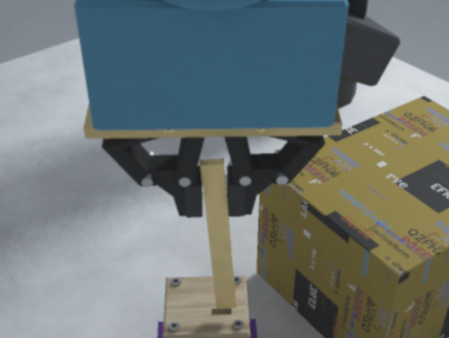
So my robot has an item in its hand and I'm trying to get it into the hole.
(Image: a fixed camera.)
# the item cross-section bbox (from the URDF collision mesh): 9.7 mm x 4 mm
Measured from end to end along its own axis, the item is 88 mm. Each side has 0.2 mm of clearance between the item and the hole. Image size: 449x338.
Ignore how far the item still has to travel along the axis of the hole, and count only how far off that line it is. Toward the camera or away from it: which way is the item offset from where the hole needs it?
Toward
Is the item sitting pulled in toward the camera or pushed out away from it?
Pulled in toward the camera, 2.4 mm.
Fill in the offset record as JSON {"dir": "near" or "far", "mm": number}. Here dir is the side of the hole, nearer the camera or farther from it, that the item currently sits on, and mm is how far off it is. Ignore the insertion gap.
{"dir": "near", "mm": 2.4}
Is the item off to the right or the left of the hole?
It's off to the right.
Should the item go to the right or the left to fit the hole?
It should go to the left.
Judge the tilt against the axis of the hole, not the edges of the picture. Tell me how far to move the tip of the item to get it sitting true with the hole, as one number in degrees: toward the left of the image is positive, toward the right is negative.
3.9°
